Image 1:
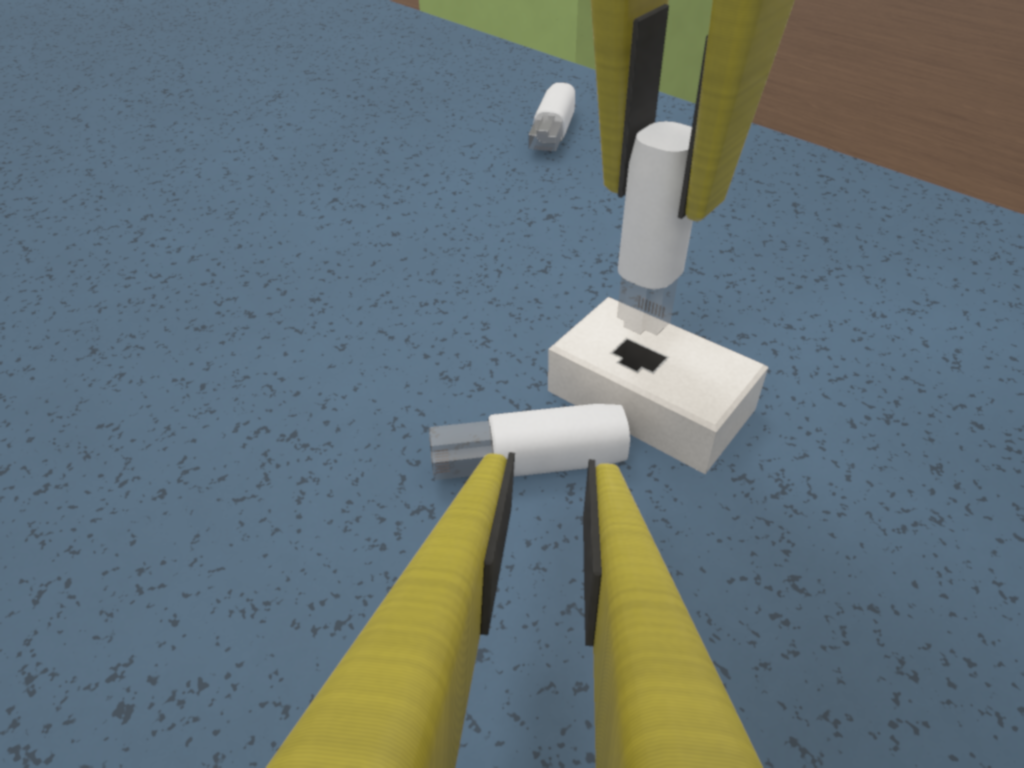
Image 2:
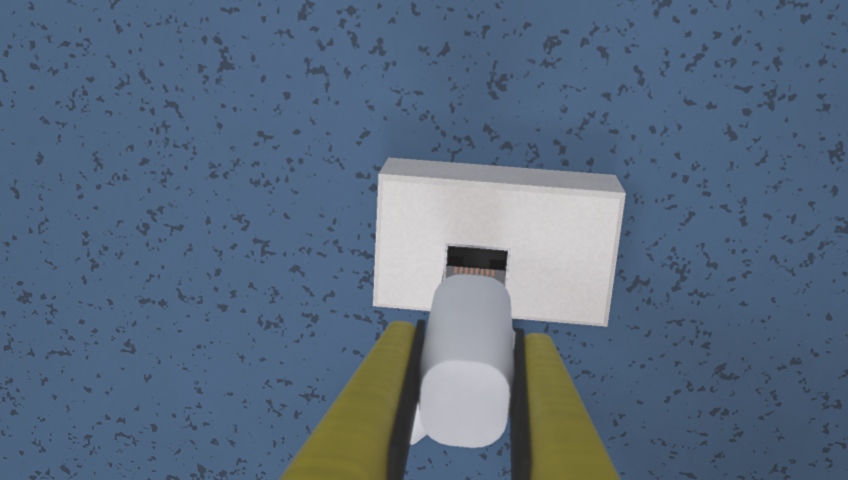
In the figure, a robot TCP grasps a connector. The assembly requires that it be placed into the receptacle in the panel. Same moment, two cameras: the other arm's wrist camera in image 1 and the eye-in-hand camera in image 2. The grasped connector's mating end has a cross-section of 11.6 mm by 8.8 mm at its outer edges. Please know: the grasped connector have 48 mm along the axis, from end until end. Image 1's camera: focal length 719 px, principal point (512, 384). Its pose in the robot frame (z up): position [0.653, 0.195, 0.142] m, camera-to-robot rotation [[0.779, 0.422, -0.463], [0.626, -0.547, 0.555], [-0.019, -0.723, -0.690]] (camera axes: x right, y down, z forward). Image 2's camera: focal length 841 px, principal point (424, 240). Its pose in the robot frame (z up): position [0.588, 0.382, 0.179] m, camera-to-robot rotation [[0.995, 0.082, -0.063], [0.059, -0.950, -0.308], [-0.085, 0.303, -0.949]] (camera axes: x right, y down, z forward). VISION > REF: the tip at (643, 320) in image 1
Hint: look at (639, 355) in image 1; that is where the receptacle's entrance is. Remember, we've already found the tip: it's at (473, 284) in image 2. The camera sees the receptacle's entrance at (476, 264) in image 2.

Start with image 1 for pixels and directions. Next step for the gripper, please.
It's lined up and straight, so push it straight in.
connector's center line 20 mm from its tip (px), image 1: (653, 252)
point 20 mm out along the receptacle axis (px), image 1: (648, 293)
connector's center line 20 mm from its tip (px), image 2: (470, 324)
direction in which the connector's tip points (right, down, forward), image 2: [0.08, -0.29, 0.95]
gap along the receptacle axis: 11.3 mm
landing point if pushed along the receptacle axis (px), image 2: (474, 264)
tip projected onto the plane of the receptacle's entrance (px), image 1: (638, 354)
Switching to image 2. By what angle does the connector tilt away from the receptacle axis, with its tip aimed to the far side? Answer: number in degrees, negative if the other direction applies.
0.5
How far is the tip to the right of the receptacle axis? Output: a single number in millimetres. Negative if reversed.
-0.3
